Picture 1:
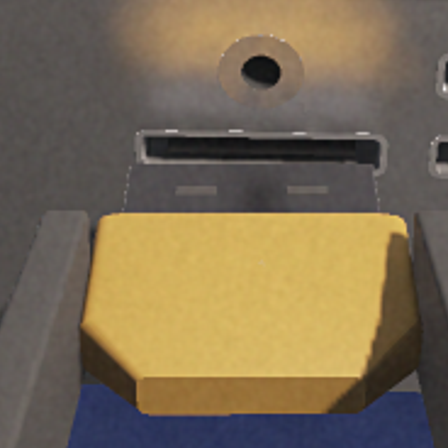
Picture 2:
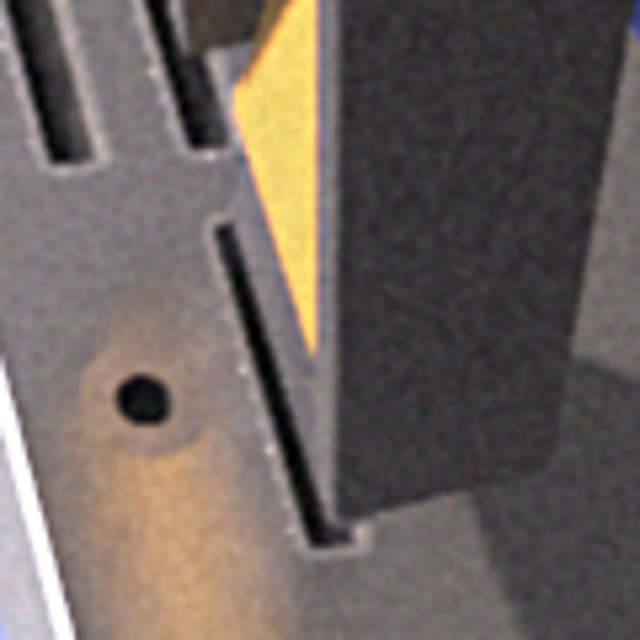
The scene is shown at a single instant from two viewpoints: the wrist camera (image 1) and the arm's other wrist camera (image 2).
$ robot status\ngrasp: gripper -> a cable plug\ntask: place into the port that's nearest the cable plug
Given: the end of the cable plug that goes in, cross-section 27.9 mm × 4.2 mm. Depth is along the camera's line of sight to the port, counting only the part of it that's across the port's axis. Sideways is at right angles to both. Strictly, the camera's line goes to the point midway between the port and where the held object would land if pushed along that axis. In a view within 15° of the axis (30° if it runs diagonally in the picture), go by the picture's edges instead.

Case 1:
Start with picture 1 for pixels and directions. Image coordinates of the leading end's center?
[251, 176]

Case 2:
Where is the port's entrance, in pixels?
[261, 153]

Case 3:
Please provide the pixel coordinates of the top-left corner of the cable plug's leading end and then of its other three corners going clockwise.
[129, 162], [373, 162], [371, 191], [131, 191]

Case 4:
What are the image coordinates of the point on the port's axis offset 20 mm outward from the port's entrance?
[254, 264]

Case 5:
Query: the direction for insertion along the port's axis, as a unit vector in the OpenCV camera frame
[0.03, -0.53, 0.85]

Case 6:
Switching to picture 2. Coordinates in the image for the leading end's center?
[303, 361]

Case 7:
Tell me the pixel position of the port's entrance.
[286, 380]

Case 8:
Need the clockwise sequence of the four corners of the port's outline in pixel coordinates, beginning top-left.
[209, 224], [264, 217], [365, 542], [308, 552]

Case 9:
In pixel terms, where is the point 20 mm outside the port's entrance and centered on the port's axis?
[348, 241]

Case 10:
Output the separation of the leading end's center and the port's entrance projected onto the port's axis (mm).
4.7

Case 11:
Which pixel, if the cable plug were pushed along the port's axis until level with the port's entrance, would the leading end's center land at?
[289, 390]

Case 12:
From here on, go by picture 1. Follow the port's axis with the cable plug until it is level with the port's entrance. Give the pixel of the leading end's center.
[253, 153]

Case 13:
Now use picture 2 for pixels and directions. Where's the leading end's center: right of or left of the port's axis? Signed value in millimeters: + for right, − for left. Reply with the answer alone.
0.6

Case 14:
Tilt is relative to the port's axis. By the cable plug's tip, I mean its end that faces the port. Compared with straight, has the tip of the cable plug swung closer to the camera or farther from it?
closer

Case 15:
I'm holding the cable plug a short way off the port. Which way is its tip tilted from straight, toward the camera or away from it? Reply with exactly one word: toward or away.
toward

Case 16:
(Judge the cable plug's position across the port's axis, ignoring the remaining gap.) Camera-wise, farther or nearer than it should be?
Nearer
